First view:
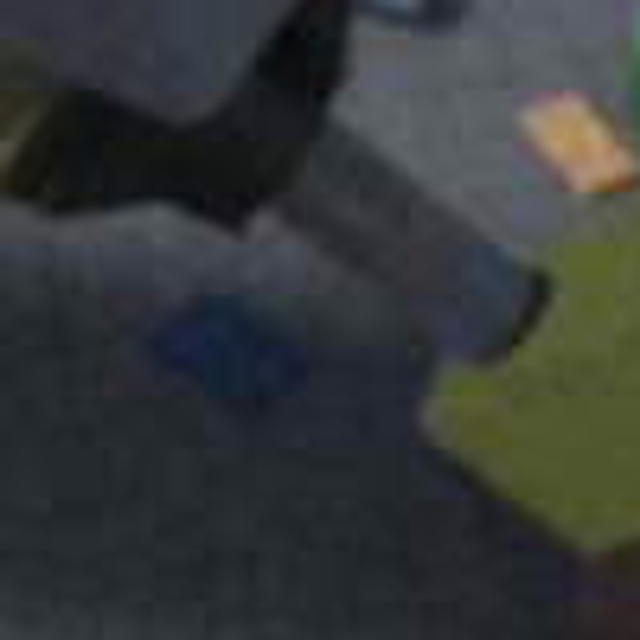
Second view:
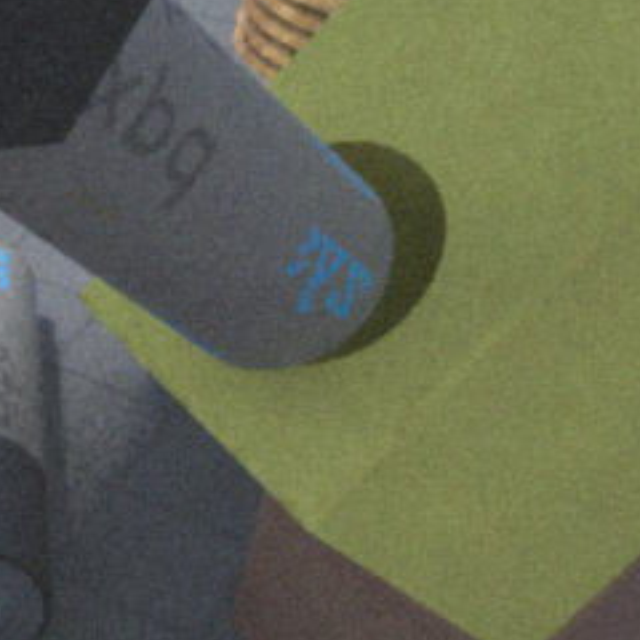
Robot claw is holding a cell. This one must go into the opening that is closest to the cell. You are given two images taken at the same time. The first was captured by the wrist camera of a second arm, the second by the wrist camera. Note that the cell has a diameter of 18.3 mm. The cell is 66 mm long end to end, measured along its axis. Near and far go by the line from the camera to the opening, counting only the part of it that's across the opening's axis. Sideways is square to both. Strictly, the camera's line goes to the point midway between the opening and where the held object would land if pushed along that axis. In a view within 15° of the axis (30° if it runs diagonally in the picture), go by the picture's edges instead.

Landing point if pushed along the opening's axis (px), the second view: (287, 271)
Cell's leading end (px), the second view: (282, 267)
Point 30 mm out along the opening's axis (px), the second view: (113, 70)
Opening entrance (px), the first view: (510, 317)
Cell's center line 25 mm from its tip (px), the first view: (384, 228)
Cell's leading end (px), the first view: (496, 315)
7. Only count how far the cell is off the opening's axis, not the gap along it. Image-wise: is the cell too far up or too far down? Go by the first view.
Too far down
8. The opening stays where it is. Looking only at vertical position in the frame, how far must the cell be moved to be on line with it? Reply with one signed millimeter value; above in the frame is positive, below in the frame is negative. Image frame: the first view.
+1.2 mm
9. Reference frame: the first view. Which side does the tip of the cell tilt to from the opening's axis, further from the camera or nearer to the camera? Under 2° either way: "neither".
neither
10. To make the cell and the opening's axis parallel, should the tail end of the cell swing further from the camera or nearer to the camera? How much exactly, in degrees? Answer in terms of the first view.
1.0° further
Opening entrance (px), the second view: (319, 250)
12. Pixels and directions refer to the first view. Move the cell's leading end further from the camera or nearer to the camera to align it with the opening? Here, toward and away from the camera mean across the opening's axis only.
Nearer
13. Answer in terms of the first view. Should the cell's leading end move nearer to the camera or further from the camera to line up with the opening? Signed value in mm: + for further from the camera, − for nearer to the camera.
-2.7
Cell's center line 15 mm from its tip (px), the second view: (188, 191)
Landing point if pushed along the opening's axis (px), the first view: (500, 318)
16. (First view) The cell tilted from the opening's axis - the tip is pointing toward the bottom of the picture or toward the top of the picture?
Up
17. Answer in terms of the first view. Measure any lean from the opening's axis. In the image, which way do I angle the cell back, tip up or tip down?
Tip down
